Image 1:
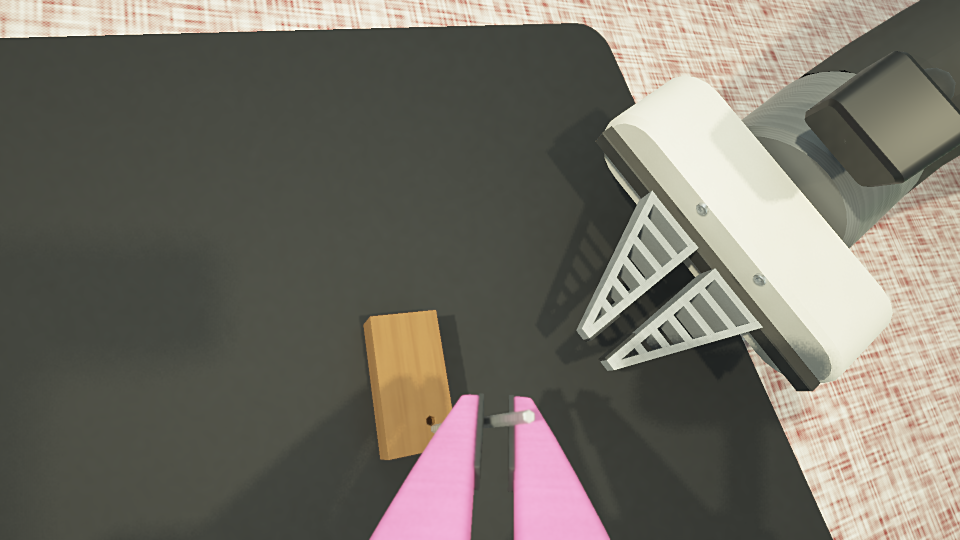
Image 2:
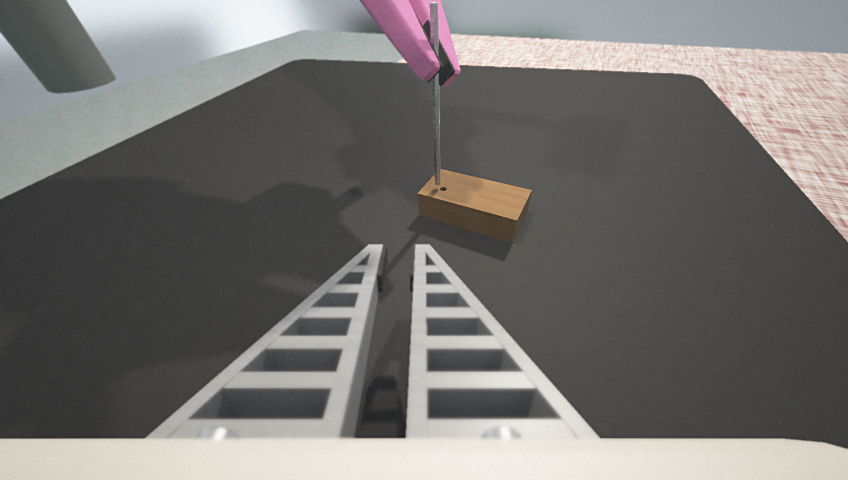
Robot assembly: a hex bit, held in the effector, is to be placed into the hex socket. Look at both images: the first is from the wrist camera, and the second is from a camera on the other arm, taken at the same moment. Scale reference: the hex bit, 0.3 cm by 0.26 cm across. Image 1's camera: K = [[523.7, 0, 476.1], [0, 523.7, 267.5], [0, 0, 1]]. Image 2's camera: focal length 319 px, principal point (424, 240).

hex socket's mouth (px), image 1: (430, 420)
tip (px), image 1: (434, 429)
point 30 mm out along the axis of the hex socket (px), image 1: (459, 415)
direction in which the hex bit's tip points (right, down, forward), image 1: [-0.37, 0.31, 0.88]
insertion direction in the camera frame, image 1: [-0.37, 0.31, 0.88]
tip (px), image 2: (437, 183)
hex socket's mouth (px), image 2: (443, 188)
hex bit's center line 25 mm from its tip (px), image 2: (436, 135)
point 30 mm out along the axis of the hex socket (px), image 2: (442, 130)
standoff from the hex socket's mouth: 2.3 mm
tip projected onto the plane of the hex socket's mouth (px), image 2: (437, 187)
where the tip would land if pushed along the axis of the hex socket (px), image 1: (432, 429)

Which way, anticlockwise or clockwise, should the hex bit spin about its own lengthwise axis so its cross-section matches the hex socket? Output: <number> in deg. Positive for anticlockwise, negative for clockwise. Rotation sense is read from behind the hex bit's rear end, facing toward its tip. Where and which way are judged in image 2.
12

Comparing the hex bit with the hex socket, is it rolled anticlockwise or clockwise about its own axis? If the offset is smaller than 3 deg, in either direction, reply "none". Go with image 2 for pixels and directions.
clockwise

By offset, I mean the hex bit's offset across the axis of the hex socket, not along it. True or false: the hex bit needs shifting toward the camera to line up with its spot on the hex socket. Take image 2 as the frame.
True

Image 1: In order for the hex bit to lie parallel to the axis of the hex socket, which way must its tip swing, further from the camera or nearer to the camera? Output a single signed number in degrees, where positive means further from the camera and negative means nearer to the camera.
0
